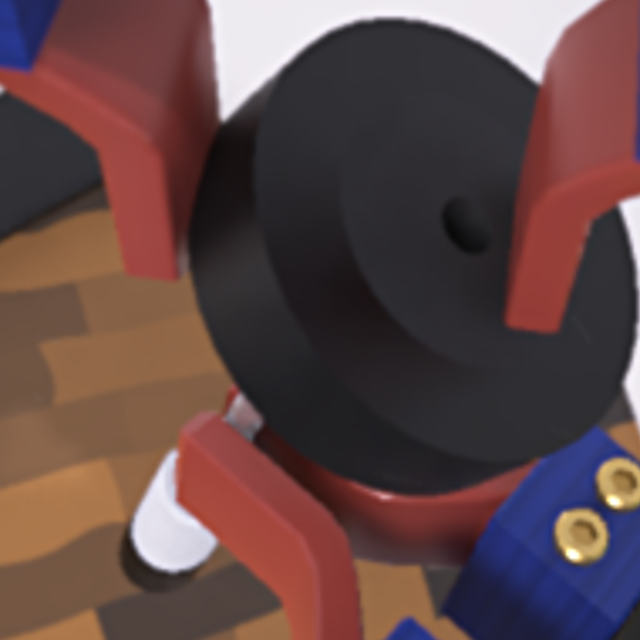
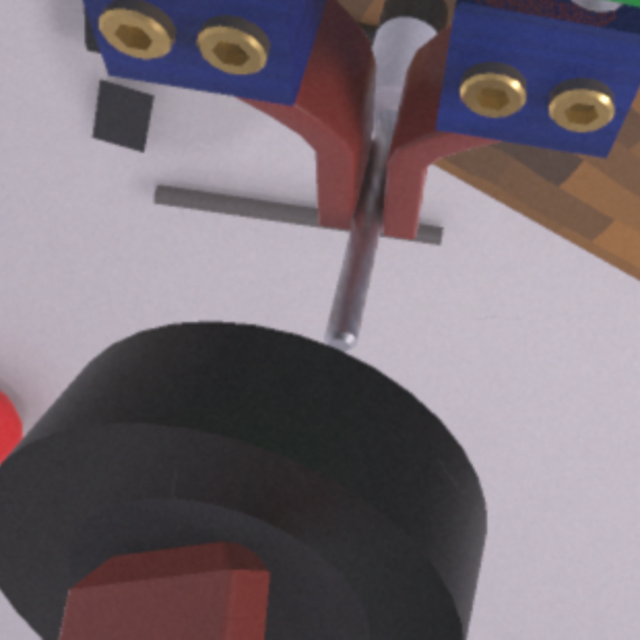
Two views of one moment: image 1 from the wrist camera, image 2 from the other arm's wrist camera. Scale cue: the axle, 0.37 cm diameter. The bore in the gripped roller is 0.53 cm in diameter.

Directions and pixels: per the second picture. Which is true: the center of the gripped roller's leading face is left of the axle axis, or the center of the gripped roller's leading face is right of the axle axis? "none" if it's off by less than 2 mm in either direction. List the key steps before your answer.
Leading end at [275, 485], axle at [339, 345]
Gap along the axis ≈ 17.2 mm
Pushed straight on, it lands at [317, 324]
Its miss has a component of 26.3 px left
Scale that way ≈ 9.36 px/mm
Offset = 26.3 / 9.36 = 2.8 mm
=> left
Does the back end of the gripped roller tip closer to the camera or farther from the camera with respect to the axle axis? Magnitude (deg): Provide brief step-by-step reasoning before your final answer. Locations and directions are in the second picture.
If it were straight, the gripped roller would be seen about 68° from end-on
It's seen about 56° from end-on
Its back end leans 68 - 56 = 12° closer to the camera, so its leading end points farther from the camera
=> closer, 12°
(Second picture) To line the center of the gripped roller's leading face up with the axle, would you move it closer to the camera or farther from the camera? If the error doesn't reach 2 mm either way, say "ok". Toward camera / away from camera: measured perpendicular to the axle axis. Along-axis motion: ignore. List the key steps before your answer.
The second picture: leading end at [275, 485], axle at [339, 345]
The first picture: leading end at [390, 274], axle at [290, 344]
Let g be the gap along the axis, d the offset away from the second picture's camera, and s the offset to the right in the second picture
s ≈ -2.8 mm
In the second picture it looks 13.0 mm out along the axis: 0.85 g + 0.52 d + 0.01 s = 13.0
In the first picture it looks 4.2 mm across the axis (right is positive): -0.93 d - 0.38 s = 4.2
Solving: g = 17.4 mm, d = -3.4 mm
=> farther
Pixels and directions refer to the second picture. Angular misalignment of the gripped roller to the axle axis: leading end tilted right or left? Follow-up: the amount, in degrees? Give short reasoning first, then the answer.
Leading end at [275, 485]
10 mm back along its center line: [225, 590]
If it were straight, that would be at [244, 606]
The difference has a component of 22.1 px left
At about 12.71 px/mm, that's 22.1 / 12.71 = 1.7 mm
Its back end leans asin(1.7 / 10) = 10° that way, so its leading end points right
=> right, 10°
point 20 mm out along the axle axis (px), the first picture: [351, 246]
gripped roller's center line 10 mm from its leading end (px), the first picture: [458, 231]
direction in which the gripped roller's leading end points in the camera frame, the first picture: [-0.66, 0.43, 0.62]
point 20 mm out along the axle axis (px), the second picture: [296, 534]
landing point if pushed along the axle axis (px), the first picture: [334, 355]
